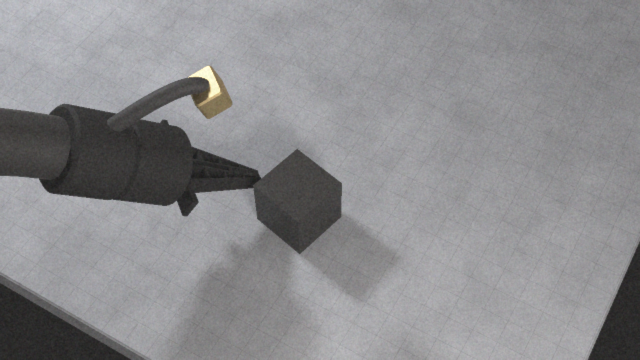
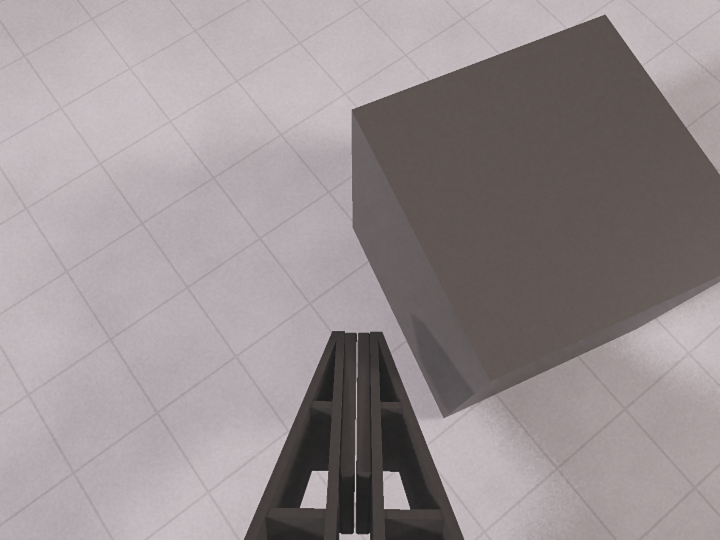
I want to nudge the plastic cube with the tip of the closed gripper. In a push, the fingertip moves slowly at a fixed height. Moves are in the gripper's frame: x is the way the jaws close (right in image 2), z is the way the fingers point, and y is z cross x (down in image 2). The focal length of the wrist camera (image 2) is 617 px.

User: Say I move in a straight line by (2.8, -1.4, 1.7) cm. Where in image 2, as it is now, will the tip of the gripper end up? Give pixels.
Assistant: (483, 262)

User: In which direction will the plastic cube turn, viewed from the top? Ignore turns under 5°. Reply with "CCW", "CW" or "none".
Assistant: none
